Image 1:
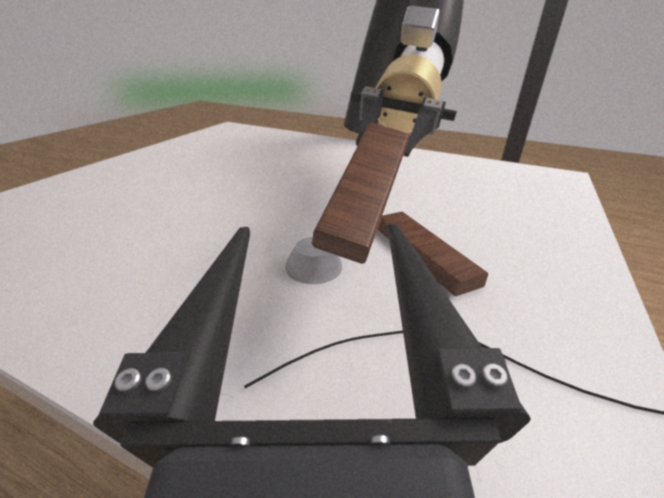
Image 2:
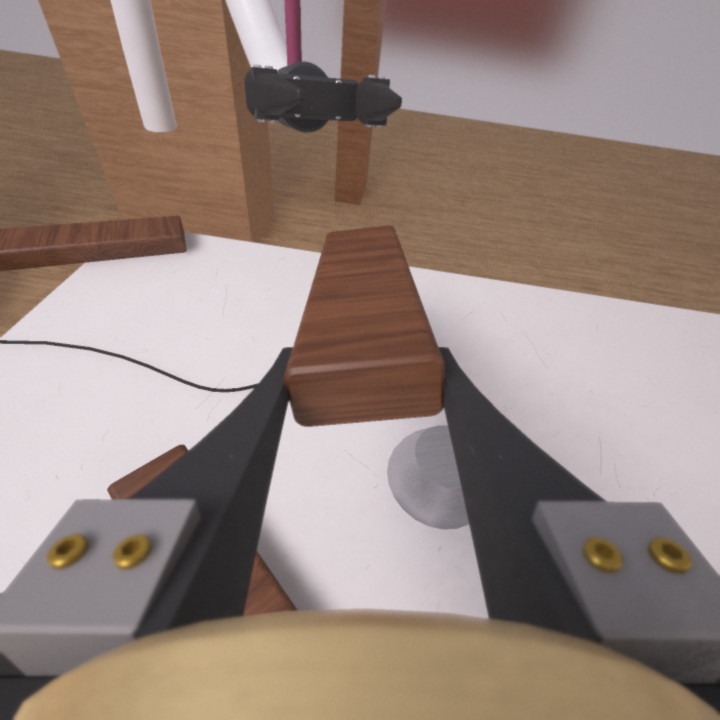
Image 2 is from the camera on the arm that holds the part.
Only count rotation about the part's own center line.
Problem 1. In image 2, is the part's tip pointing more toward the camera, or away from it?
away
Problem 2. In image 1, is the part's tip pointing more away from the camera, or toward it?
toward
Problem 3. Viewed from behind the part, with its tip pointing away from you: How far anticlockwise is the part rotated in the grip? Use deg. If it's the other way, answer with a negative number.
6
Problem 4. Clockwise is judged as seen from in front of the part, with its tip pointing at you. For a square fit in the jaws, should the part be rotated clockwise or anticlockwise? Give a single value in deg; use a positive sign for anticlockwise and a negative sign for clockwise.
6
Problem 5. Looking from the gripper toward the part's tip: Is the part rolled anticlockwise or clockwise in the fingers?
anticlockwise
